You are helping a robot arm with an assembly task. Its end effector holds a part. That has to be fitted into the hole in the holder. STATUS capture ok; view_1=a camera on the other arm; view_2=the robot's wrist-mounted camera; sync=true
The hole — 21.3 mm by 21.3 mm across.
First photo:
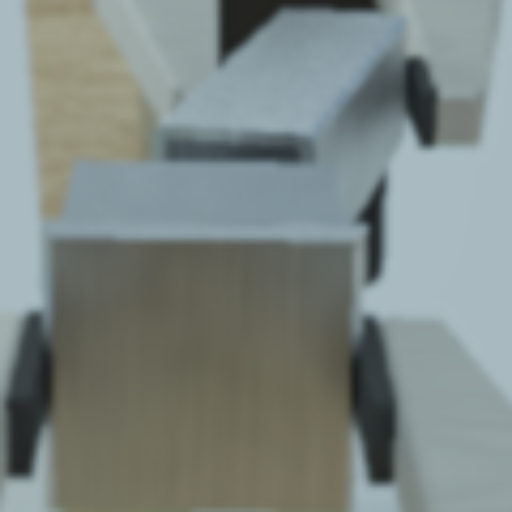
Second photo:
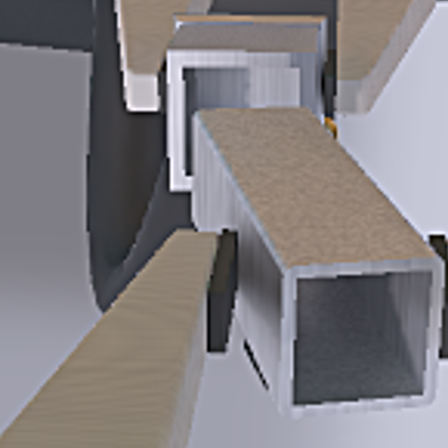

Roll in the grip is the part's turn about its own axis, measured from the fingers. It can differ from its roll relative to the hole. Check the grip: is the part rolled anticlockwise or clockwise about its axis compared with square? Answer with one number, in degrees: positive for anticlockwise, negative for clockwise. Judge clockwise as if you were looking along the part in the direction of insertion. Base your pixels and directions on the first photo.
-1.5

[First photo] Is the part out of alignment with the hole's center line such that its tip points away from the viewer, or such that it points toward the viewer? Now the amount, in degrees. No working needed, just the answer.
1.0 degrees toward

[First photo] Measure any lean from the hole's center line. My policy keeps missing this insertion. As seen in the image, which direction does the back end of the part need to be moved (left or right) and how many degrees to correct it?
Left, 15.6 degrees

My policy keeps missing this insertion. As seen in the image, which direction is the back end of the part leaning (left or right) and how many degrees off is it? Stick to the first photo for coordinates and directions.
Right, 15.6 degrees
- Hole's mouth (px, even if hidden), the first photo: [202, 282]
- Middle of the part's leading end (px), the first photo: [232, 209]
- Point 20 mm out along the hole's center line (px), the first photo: [202, 218]
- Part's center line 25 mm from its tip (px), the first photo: [281, 150]
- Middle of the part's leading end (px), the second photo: [251, 165]
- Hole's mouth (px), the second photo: [241, 122]
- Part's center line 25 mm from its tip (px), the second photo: [285, 218]
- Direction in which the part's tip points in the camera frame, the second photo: [-0.24, -0.30, 0.93]
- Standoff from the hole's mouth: 23.6 mm
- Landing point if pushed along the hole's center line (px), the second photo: [260, 122]
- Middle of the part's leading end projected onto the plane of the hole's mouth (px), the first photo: [235, 284]

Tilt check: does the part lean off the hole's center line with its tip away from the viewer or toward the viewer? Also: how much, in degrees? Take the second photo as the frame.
4.0 degrees away

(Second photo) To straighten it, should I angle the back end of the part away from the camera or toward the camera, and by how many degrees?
Away from the camera, 4.0 degrees
